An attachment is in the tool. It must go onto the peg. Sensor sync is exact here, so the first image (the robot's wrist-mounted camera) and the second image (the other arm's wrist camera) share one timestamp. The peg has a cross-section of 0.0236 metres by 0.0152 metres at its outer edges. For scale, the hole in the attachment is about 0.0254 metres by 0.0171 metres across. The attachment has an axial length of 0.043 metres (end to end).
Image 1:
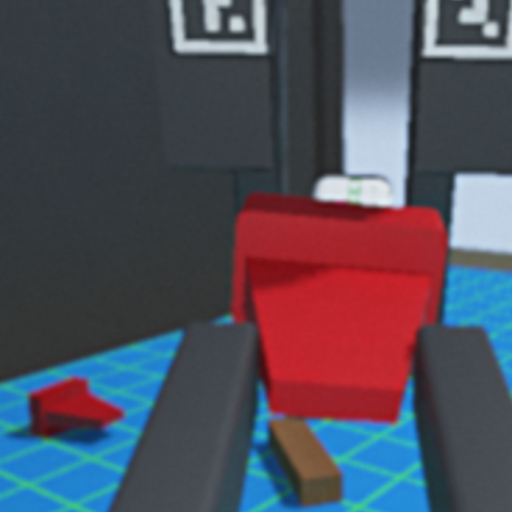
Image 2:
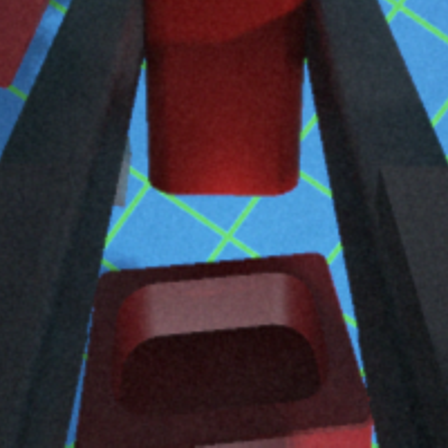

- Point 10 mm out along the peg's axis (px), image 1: (336, 423)
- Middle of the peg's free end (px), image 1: (338, 392)
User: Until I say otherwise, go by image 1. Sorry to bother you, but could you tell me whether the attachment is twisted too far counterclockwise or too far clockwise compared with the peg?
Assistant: Clockwise
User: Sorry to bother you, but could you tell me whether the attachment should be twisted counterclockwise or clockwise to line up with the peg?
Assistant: Counterclockwise
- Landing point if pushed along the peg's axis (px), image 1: (337, 260)
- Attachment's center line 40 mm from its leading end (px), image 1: (335, 390)
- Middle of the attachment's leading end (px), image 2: (218, 336)
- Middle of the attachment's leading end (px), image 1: (337, 266)
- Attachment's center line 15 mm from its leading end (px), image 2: (222, 428)
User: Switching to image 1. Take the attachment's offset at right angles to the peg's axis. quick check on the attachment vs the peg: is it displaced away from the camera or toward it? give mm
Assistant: toward the camera, 26.1 mm
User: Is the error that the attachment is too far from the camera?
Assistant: No
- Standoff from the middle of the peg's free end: 2.9 mm
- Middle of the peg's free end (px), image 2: (223, 171)
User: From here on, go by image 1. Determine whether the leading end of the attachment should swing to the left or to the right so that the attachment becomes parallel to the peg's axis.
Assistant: Right
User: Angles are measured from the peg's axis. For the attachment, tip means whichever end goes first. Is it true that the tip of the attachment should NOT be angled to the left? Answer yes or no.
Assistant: yes
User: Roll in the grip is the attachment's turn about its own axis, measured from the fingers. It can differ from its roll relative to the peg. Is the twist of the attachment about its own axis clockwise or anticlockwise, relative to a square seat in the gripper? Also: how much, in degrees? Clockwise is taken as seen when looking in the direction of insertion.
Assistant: Clockwise, 5°
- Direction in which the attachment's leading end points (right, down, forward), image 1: [-0.01, -0.37, 0.93]
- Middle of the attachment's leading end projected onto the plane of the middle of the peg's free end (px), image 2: (218, 318)
